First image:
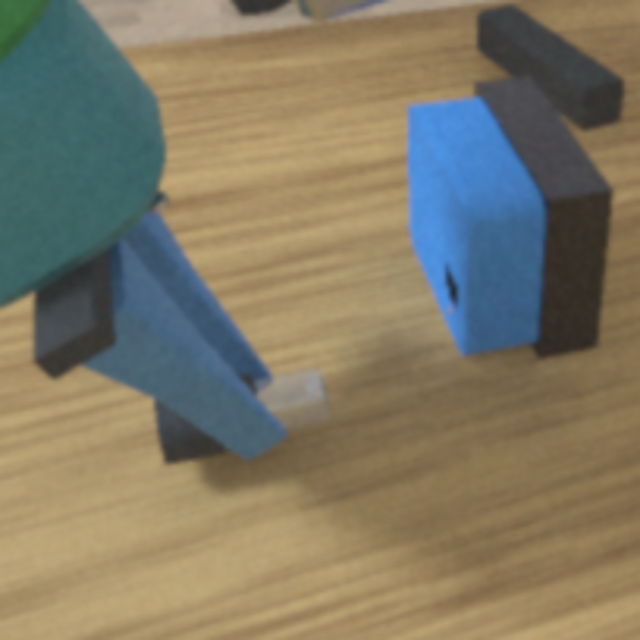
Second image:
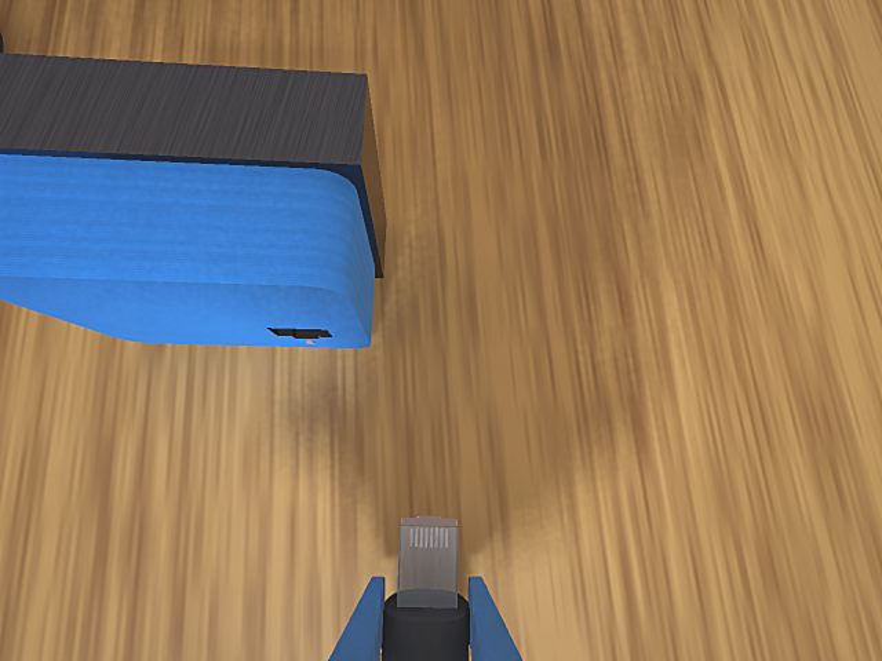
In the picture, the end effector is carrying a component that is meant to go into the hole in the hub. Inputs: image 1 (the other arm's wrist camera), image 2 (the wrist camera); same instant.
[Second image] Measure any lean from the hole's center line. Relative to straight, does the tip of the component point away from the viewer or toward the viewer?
toward
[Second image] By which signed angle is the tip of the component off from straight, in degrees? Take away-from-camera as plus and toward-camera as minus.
-2.5°
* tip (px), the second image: [429, 521]
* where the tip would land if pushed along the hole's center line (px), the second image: [433, 339]
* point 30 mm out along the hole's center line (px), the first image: [336, 303]
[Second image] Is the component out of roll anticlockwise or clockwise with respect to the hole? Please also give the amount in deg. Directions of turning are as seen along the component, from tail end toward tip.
anticlockwise, 1.8°
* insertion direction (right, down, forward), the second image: [0.02, -0.97, 0.24]
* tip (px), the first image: [324, 393]
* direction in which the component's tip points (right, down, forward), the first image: [0.94, -0.18, 0.30]
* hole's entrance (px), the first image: [451, 284]
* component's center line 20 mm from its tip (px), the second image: [426, 629]
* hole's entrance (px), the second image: [301, 332]
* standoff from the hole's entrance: 38.4 mm
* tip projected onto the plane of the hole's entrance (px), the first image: [482, 362]
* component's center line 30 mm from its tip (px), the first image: [190, 423]
